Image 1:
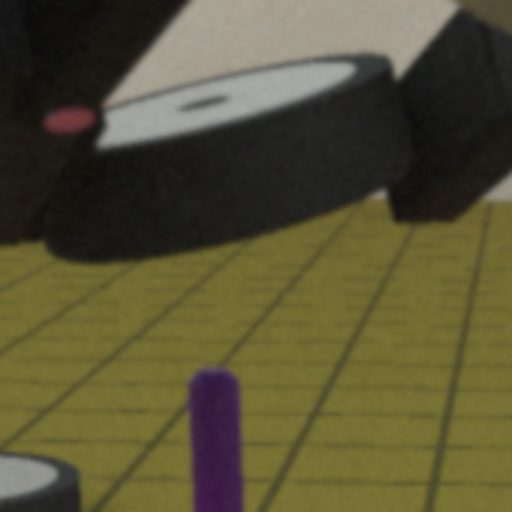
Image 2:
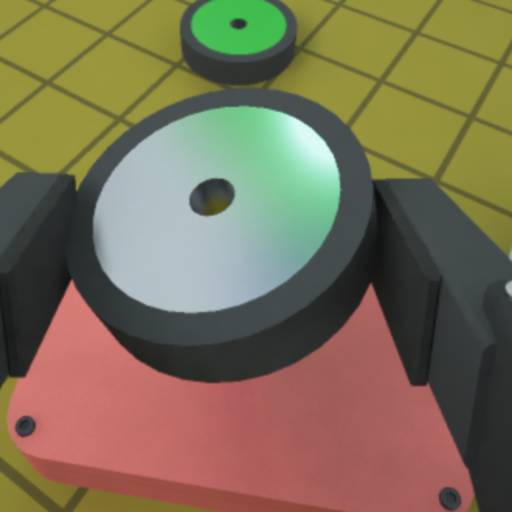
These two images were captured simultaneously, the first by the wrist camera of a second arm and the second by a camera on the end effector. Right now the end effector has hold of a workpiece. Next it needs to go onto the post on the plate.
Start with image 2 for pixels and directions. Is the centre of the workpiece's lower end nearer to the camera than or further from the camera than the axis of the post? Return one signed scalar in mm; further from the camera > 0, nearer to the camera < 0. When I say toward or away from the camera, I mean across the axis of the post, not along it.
-7.5

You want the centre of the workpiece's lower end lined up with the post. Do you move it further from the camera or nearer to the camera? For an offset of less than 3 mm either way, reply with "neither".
further
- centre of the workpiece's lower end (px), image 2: (232, 243)
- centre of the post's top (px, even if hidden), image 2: (230, 272)
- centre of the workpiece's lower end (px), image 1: (232, 205)
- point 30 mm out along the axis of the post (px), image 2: (231, 170)
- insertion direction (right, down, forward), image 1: [-0.01, 0.95, 0.32]
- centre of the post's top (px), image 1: (213, 370)

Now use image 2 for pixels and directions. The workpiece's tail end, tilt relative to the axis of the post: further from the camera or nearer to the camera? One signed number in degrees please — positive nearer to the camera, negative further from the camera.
-1

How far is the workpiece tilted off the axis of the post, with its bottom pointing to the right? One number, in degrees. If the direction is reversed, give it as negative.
+15

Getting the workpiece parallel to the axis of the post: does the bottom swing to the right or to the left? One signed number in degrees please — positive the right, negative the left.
-15
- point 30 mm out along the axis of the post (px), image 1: (203, 123)
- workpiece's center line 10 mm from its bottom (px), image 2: (215, 205)
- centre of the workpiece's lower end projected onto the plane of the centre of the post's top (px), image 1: (238, 380)
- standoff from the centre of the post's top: 21.1 mm
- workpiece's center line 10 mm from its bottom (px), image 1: (208, 121)
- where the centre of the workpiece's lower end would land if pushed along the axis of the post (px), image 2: (231, 308)

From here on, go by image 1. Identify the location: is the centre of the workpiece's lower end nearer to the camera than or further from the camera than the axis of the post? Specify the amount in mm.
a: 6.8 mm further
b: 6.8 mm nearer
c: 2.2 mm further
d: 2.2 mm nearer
b

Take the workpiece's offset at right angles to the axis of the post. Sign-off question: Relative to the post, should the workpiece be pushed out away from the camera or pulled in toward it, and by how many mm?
Out away from the camera, 6.8 mm
